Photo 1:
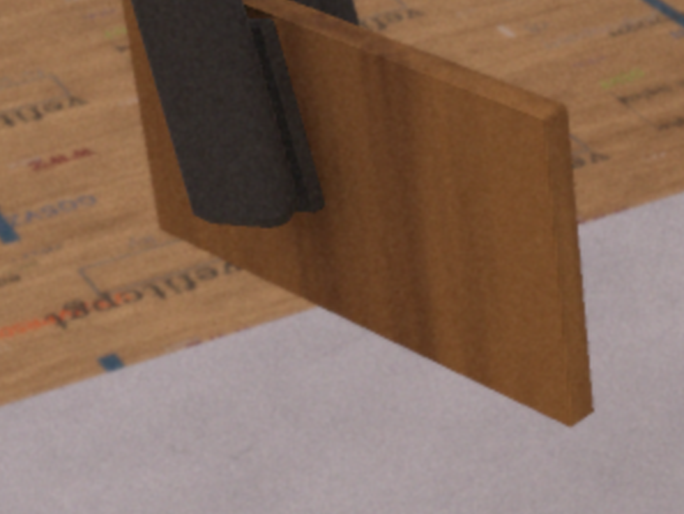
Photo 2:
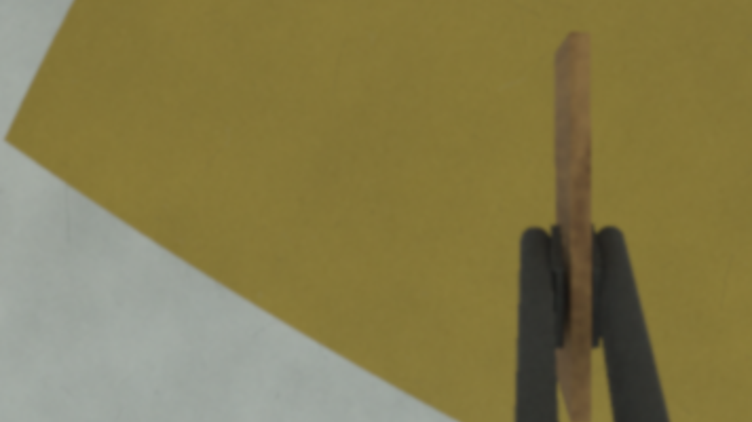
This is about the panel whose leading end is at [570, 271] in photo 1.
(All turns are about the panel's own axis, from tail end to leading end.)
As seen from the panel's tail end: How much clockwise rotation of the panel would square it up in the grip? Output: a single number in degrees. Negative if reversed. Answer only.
-3

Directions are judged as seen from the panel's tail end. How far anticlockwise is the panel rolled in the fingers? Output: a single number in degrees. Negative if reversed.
-3

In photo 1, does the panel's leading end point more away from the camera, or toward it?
Toward

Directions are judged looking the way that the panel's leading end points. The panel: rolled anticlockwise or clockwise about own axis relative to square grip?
Clockwise
